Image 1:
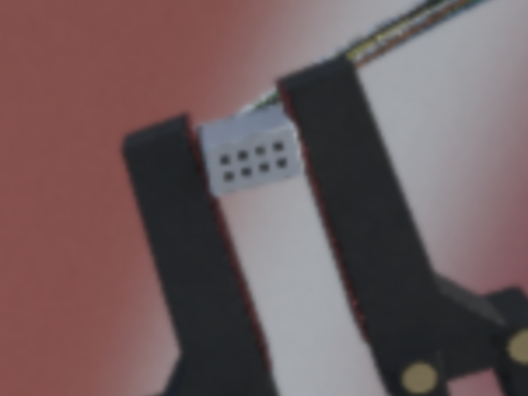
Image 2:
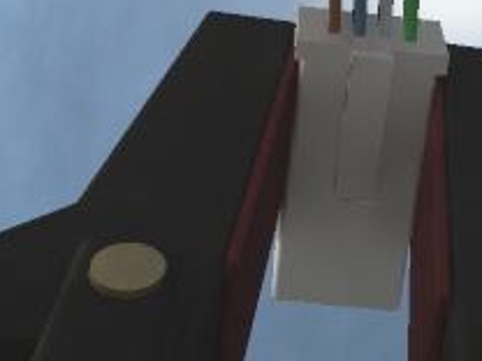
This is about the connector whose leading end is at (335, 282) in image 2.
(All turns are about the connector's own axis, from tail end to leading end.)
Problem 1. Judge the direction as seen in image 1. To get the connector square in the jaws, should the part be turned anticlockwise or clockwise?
Anticlockwise
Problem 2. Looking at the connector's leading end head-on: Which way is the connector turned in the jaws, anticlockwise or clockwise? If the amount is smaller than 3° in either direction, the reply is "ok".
Clockwise
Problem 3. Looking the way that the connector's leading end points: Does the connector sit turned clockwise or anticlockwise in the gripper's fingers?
Anticlockwise
